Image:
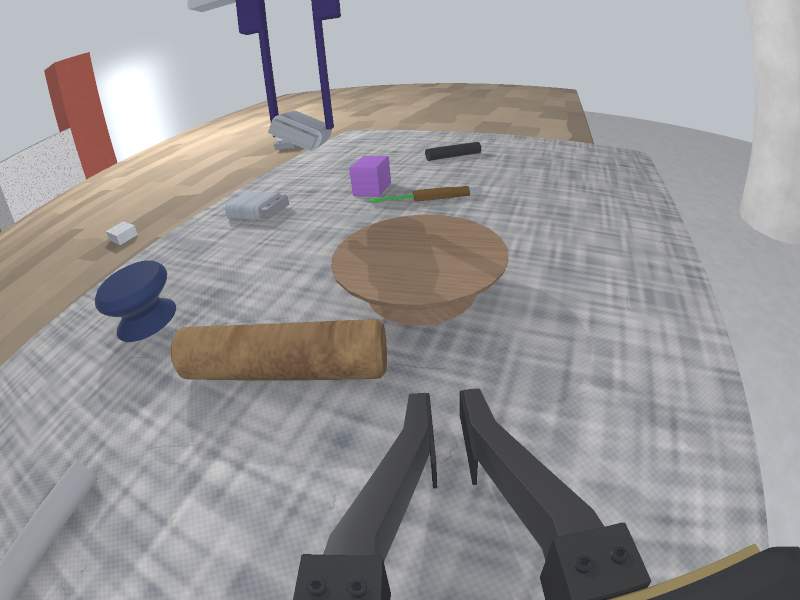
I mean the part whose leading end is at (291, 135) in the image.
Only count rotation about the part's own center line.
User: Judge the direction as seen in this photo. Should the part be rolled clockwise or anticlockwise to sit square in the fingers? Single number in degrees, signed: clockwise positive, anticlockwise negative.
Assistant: -31
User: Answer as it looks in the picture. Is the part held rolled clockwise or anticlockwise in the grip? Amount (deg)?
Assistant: 31 degrees clockwise
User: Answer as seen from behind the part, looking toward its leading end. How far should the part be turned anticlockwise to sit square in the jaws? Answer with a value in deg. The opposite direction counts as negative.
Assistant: -31
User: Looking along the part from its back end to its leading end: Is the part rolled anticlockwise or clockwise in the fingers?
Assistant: anticlockwise
